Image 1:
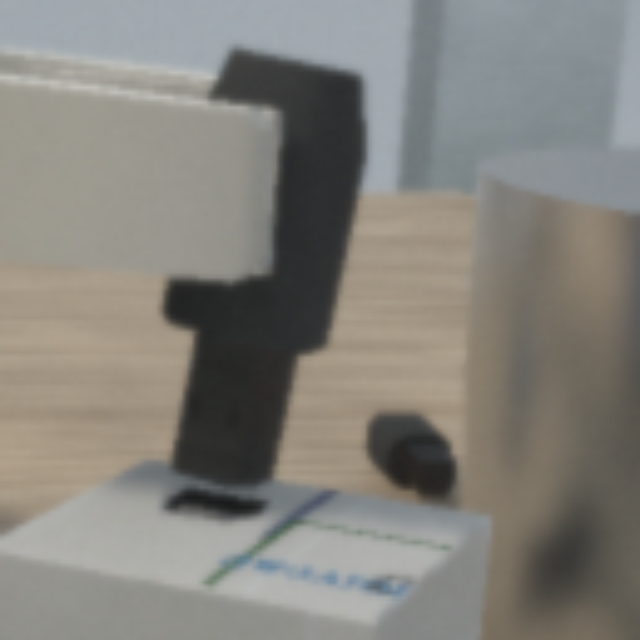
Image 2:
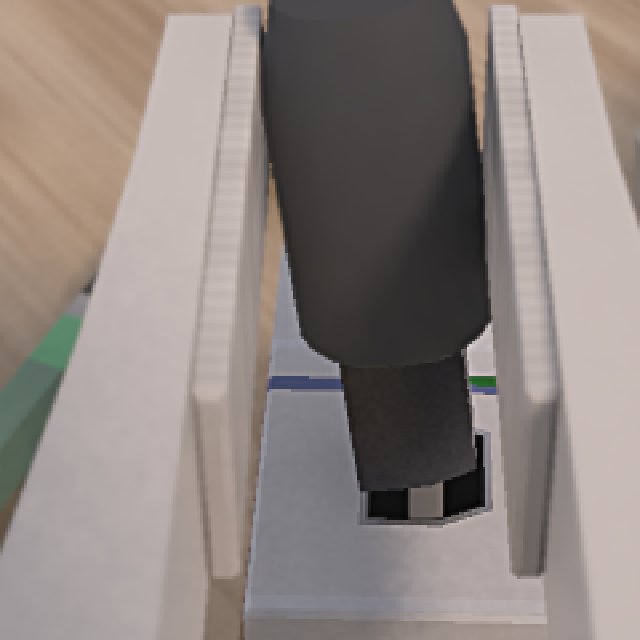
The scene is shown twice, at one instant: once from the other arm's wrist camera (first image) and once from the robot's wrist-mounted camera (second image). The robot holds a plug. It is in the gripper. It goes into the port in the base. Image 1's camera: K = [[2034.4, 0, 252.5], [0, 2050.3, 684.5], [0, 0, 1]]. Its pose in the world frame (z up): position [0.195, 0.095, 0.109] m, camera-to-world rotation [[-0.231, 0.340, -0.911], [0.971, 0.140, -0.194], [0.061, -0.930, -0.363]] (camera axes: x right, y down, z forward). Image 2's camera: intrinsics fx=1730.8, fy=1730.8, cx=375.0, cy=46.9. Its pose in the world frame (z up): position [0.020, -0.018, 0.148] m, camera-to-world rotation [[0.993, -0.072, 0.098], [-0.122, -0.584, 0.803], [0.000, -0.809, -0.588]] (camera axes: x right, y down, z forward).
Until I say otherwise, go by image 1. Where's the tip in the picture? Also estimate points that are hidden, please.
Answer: (215, 475)
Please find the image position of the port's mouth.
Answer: (213, 505)
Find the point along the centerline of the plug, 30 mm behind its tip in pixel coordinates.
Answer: (286, 114)
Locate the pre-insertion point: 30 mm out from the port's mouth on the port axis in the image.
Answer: (233, 142)
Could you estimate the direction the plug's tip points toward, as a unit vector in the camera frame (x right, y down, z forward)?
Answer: [-0.20, 0.94, 0.29]
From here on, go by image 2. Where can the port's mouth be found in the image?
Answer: (426, 469)
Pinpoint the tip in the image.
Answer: (417, 445)
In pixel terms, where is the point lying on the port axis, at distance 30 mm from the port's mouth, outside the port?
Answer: (435, 102)
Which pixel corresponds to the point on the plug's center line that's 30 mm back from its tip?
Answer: (361, 39)
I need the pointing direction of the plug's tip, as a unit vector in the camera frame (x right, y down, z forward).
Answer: [0.12, 0.86, 0.50]
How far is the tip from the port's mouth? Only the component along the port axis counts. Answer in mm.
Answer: 2 mm
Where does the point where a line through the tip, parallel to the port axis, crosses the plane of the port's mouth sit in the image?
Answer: (417, 470)
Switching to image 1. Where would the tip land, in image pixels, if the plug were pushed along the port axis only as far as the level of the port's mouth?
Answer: (214, 503)
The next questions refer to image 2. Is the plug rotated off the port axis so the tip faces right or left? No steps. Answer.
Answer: Right
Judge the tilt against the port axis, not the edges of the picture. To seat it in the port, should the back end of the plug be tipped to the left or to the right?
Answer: right
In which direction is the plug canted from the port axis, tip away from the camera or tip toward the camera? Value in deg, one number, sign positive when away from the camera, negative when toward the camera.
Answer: -6
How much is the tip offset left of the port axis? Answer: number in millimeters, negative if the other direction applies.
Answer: 1
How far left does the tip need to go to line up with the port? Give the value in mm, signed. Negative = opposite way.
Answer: -1
